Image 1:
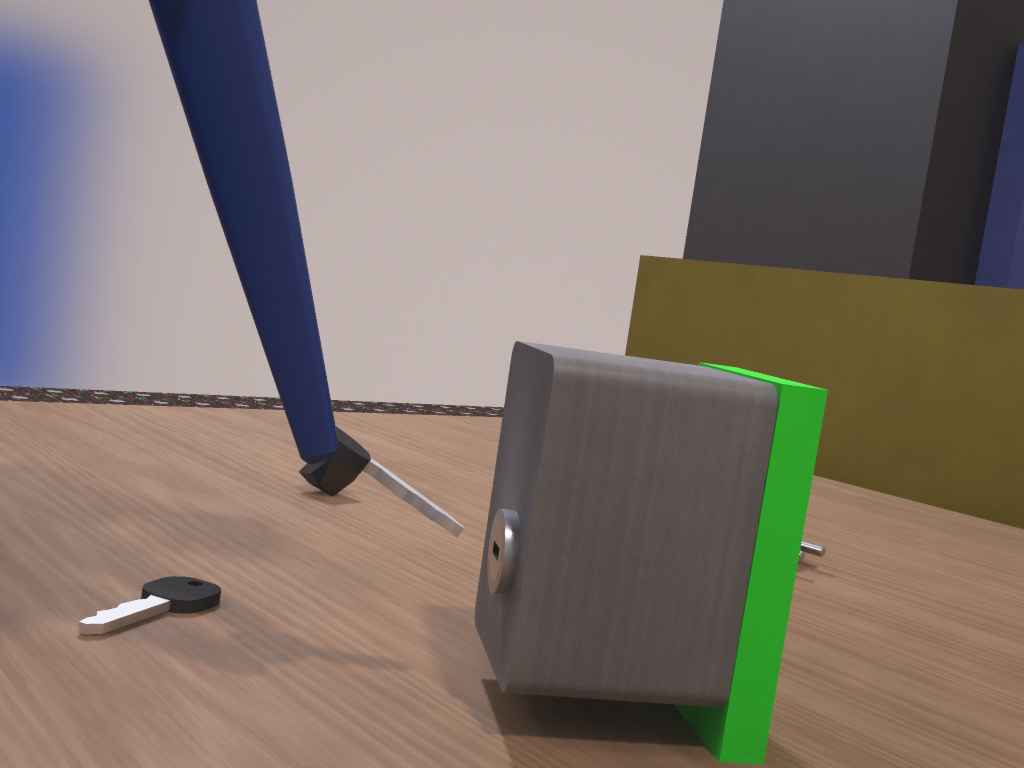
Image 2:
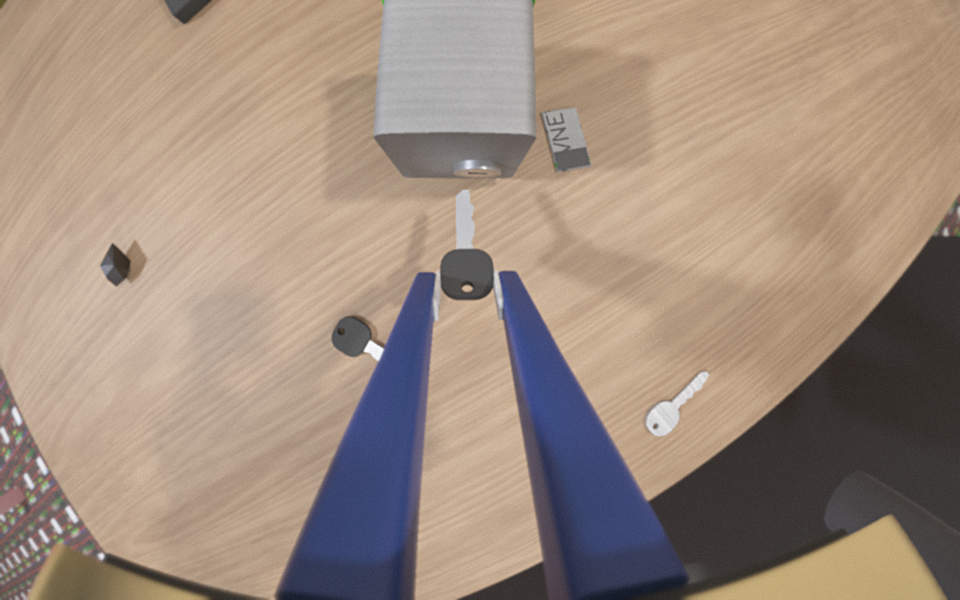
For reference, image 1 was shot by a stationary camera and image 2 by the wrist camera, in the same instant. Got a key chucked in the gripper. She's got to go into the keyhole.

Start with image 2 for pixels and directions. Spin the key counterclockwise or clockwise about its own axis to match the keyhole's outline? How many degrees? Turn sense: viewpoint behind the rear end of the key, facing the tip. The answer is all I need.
0°
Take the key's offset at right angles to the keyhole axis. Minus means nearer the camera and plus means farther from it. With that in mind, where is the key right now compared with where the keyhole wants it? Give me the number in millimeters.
-2.4 mm
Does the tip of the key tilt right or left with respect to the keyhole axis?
Left
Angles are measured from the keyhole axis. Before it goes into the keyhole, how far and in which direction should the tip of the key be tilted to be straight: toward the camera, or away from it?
30° toward the camera
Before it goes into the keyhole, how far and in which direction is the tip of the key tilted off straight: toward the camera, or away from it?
30° away from the camera
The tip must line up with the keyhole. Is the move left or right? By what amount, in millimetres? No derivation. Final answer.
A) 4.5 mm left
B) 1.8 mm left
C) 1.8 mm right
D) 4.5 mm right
D
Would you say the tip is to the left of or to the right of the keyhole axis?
Left
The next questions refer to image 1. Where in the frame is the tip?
[459, 531]
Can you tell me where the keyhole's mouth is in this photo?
[496, 550]
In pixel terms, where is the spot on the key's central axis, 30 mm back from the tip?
[351, 453]
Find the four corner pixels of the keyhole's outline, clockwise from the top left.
[494, 540], [499, 548], [497, 561], [492, 552]
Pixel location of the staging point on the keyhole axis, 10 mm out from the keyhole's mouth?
[451, 546]
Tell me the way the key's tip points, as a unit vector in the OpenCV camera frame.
[0.77, 0.60, 0.23]
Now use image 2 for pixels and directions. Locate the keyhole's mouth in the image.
[477, 173]
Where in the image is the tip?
[465, 192]
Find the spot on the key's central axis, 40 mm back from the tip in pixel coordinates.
[467, 286]
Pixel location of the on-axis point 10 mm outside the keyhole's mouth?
[477, 198]
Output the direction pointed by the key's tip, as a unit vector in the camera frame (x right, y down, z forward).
[-0.03, -0.91, 0.41]
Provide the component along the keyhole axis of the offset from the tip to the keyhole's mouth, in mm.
7.9 mm
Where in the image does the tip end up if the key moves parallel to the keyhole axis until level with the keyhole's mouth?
[465, 172]
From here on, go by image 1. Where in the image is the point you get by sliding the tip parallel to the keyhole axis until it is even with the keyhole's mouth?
[494, 535]
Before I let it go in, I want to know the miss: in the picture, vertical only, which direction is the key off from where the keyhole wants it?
Up
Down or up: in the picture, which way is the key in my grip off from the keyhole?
up
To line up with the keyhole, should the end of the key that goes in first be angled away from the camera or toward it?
toward
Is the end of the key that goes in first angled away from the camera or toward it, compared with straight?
away
